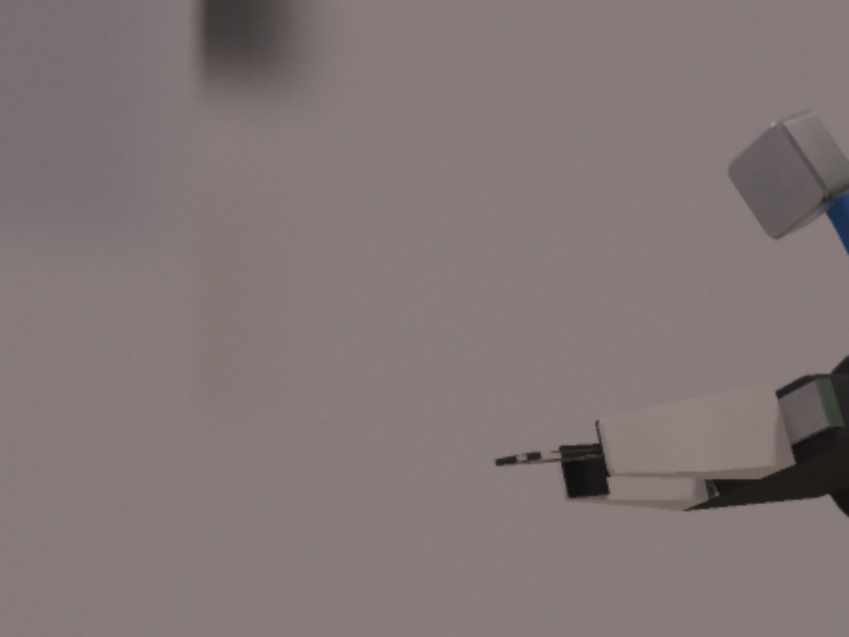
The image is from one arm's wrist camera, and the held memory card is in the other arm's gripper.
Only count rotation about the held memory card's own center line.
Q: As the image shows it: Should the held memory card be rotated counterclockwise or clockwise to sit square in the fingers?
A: counterclockwise
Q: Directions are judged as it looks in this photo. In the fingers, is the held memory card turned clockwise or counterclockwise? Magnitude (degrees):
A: clockwise, 12 degrees
